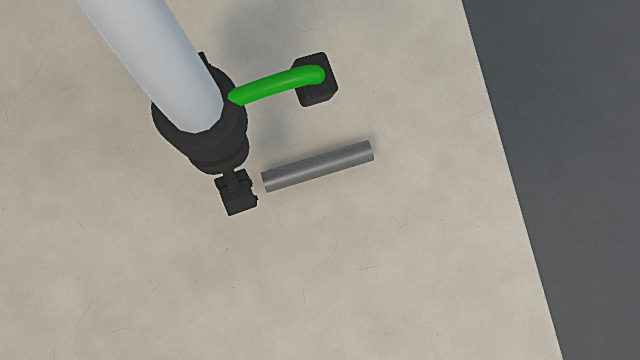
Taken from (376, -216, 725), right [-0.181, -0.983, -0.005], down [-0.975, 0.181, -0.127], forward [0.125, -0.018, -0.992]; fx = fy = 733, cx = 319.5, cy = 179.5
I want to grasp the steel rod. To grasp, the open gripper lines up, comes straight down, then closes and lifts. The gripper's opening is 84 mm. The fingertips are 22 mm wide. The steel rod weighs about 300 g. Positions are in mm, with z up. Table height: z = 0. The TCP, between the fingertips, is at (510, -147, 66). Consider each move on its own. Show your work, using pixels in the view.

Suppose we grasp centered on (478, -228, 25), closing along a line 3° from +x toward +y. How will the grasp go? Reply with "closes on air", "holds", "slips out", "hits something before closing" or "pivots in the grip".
Open fingertips: (306, 124) and (326, 208)
Their height above the table: 25 mm
Way in: clear.
Between the pads: nothing. They close 4 mm short of it.
Answer: closes on air

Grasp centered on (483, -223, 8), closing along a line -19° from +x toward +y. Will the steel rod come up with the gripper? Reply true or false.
Open fingertips: (304, 207) and (317, 123)
Their height above the table: 8 mm
Way in: clear.
The fingers overlap it by 13 mm from their tips.
Width at the pads: 31 mm
Once gripped, the pads press on it head-on.
Weight: about 300 g
Center of mass: (317, 166), 7 mm horizontally from the middle of where it's gripped
The pads can hold that.
Answer: true

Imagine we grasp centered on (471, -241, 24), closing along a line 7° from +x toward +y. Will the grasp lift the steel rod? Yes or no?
Open fingertips: (318, 130) and (344, 212)
Their height above the table: 24 mm
Way in: clear.
Between the pads: nothing. They close 2 mm short of it.
Answer: No

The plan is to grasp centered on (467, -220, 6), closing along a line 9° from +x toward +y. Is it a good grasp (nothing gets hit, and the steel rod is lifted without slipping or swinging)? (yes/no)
Open fingertips: (296, 141) and (324, 220)
Their height above the table: 6 mm
Way in: clear.
The fingers overlap it by 15 mm from their tips.
Width at the pads: 22 mm
Once gripped, the pads press on it head-on.
Weight: about 300 g
Center of mass: (317, 166), 11 mm horizontally from the middle of where it's gripped
The pads can hold that.
Answer: yes
